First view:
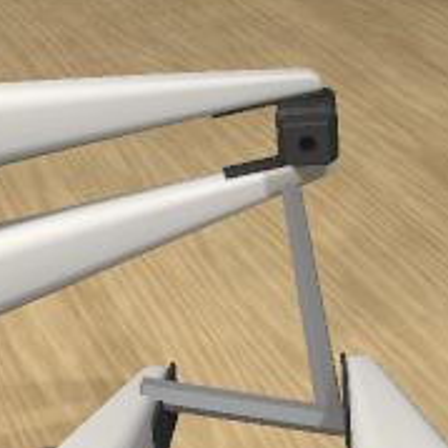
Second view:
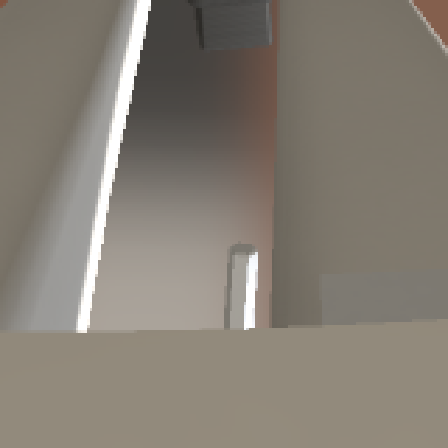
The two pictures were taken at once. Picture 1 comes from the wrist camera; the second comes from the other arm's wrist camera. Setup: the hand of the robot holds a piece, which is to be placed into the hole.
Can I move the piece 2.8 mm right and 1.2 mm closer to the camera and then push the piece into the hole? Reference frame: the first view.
Not yet. Swing the piece's back end 5 degrees left and 7 degrees closer to the camera, pivoting on its tip. Twist it 16 degrees counterclockwise, as seen from its back end. Then make that move, and slide it straight in.
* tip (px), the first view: [291, 191]
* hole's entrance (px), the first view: [307, 145]
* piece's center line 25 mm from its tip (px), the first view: [303, 260]
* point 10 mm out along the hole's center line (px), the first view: [307, 159]
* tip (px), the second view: [243, 248]
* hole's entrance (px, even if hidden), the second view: [233, 38]
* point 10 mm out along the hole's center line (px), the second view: [240, 119]
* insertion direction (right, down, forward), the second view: [-0.06, -0.98, -0.20]
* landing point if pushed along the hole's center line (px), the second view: [227, 46]
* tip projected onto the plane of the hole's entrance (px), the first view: [292, 151]
